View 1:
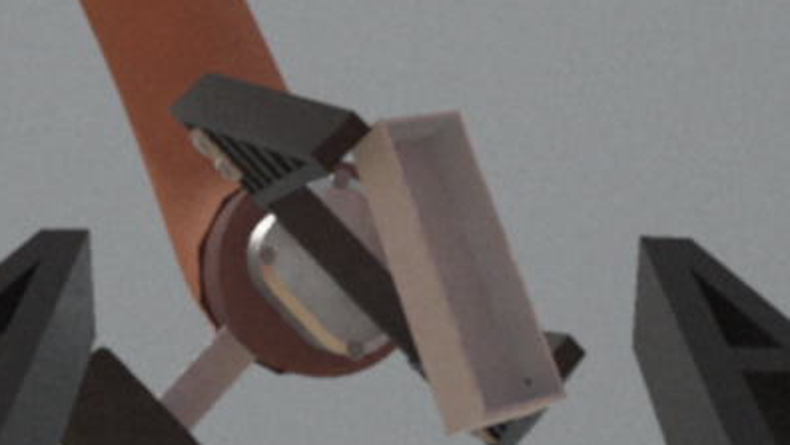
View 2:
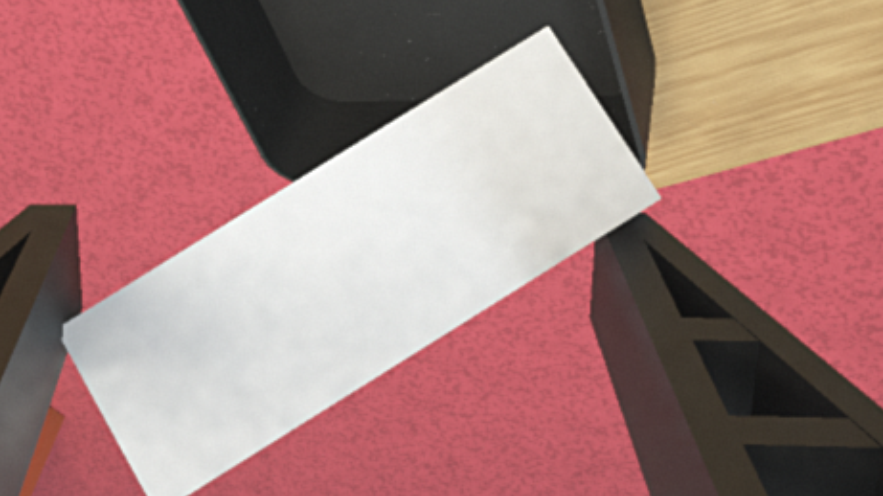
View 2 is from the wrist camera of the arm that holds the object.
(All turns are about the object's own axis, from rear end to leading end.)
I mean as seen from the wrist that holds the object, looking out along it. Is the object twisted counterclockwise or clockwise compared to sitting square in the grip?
Counterclockwise

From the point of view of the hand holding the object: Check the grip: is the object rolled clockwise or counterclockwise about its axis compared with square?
Counterclockwise

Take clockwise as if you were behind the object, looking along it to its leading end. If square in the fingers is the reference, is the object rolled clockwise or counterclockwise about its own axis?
Counterclockwise

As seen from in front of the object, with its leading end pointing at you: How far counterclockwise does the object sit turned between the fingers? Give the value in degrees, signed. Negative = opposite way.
-32
